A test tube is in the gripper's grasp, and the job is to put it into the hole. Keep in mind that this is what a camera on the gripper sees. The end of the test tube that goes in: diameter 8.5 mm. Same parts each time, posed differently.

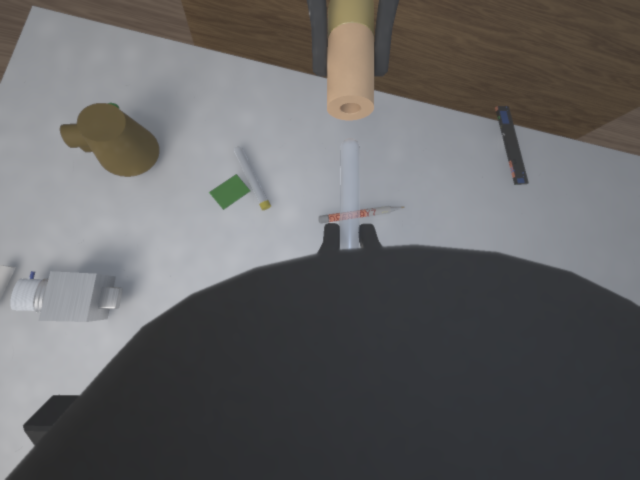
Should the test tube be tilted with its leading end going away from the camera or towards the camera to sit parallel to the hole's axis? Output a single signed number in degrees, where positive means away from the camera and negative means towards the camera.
0.0
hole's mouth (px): (350, 108)

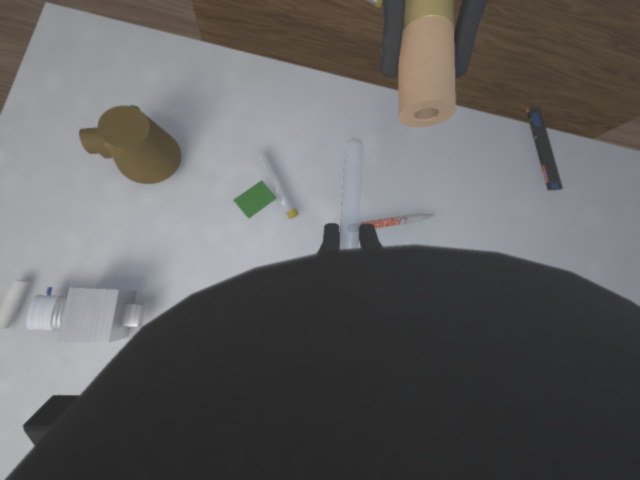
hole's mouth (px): (426, 114)

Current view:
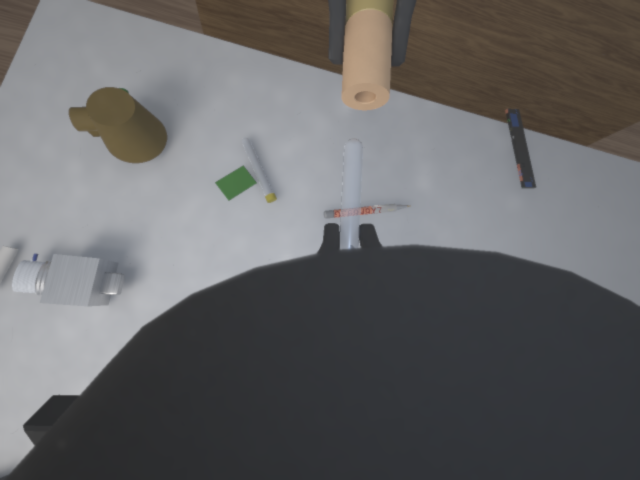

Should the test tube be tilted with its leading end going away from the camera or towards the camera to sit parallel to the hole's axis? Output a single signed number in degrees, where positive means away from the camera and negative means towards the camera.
0.0
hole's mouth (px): (365, 97)

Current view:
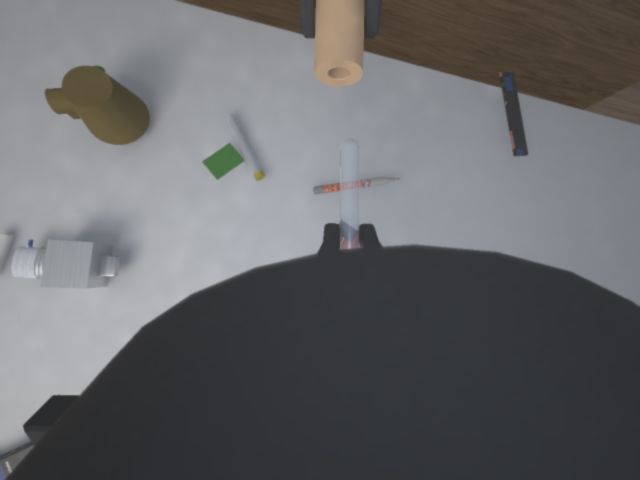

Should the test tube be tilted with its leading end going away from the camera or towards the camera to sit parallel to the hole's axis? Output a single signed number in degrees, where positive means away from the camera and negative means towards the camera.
-5.5
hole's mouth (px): (338, 73)

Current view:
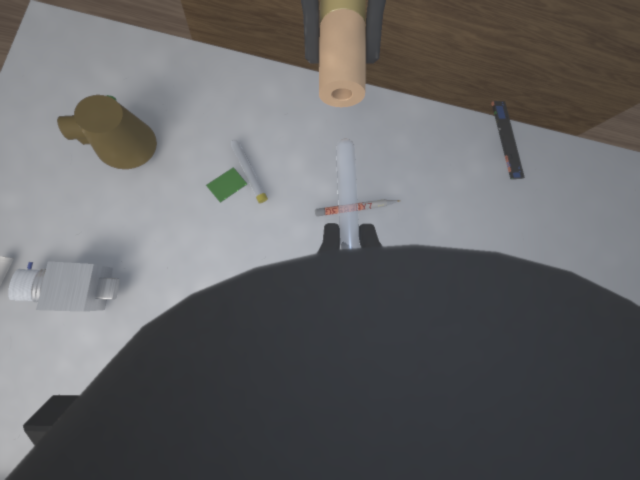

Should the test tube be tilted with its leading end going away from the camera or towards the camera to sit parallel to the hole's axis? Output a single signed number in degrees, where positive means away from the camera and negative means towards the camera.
-0.3
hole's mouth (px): (341, 94)

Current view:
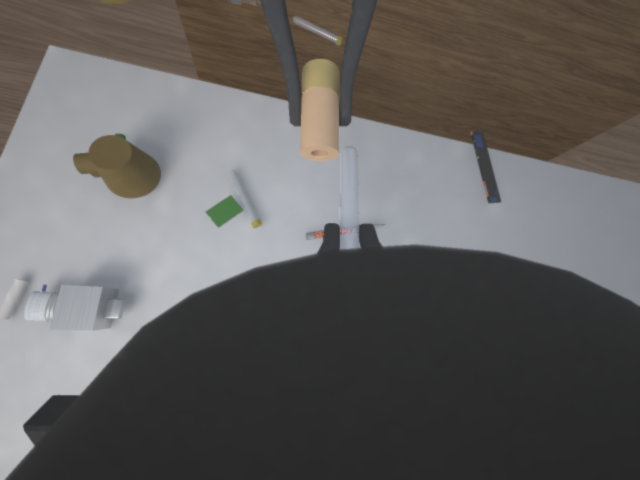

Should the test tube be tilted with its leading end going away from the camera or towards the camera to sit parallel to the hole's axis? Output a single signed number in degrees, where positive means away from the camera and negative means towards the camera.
-11.7
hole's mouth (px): (319, 153)

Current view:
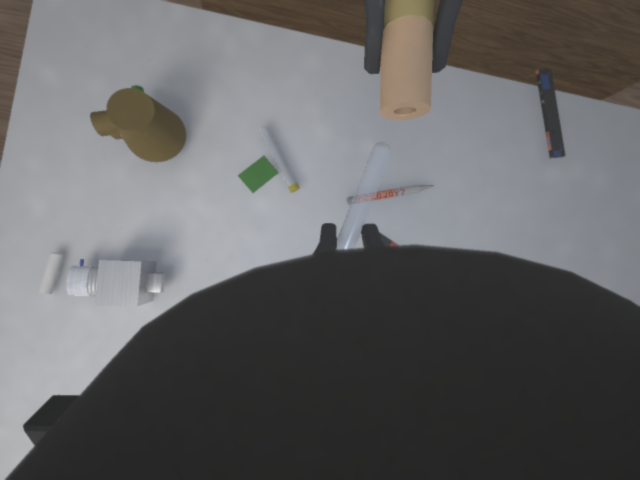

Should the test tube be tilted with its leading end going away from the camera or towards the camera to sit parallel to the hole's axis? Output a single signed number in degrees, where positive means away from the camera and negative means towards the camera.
-7.1
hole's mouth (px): (404, 111)
